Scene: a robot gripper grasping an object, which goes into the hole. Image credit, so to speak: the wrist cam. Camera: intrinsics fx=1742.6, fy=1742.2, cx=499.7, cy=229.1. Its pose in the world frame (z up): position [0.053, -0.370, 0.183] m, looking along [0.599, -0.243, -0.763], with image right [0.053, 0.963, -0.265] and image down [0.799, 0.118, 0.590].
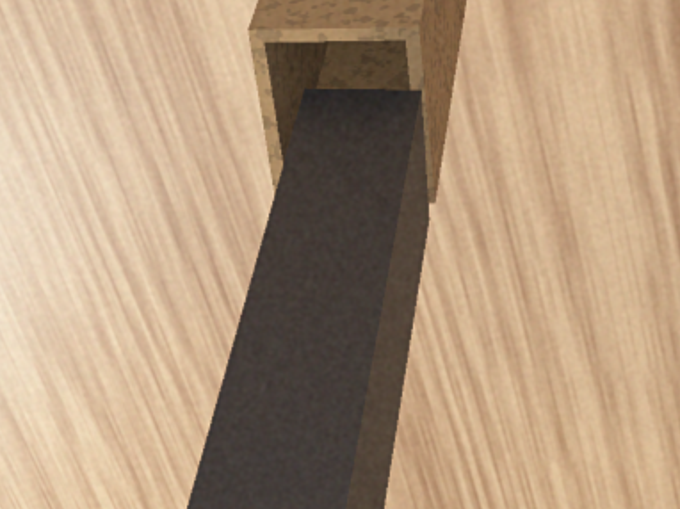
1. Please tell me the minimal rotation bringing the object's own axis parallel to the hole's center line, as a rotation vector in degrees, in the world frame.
[0, 0, 0]
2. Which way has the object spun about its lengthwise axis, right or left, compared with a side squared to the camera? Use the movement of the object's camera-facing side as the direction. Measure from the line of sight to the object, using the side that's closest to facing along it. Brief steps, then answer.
Across its tip, its midline runs from (311, 155) to (425, 156)
Square to the camera, that would run from (312, 143) to (424, 167)
So it's rolled about 14° left
Answer: left
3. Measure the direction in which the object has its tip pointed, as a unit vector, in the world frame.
[0.00, -0.21, -0.98]
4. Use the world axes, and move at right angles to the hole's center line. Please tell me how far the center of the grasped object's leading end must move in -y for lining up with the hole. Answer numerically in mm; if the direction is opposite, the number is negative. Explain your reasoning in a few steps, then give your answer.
Move right ≈ -2.7 mm, along [0.28, 0.94, -0.20]
Move away from the camera ≈ -3.1 mm, along [0.96, -0.28, 0.06]
y: -2.7 × 0.94 + -3.1 × -0.28 = -1.7 mm
Answer: 1.7
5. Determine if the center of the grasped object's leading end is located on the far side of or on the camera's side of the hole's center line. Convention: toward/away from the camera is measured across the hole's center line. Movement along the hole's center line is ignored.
far side
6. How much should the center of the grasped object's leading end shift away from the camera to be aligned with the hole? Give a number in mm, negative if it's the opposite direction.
-3.1
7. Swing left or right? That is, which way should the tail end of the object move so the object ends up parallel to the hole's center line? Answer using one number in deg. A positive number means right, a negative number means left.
0
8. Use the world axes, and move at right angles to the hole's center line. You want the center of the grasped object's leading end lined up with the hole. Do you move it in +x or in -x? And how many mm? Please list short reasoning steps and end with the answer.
Move right ≈ -2.7 mm, along [0.28, 0.94, -0.20]
Move away from the camera ≈ -3.1 mm, along [0.96, -0.28, 0.06]
x: -2.7 × 0.28 + -3.1 × 0.96 = -3.7 mm
Answer: -x, 3.7 mm
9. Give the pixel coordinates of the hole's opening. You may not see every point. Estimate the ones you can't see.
(344, 119)
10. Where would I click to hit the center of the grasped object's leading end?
(368, 155)
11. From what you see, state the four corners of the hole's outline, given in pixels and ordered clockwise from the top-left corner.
(264, 42), (405, 40), (420, 192), (287, 193)
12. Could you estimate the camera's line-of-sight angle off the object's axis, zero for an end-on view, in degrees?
35°
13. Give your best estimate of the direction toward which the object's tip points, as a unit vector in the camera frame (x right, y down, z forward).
[0.06, -0.60, 0.80]
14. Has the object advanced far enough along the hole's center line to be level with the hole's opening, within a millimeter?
yes
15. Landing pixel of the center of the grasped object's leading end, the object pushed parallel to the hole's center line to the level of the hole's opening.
(368, 154)
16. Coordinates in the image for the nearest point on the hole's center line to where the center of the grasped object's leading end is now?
(344, 120)
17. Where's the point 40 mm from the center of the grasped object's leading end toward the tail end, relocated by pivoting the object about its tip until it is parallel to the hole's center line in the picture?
(298, 482)
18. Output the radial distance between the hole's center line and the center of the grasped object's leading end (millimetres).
4.1 mm
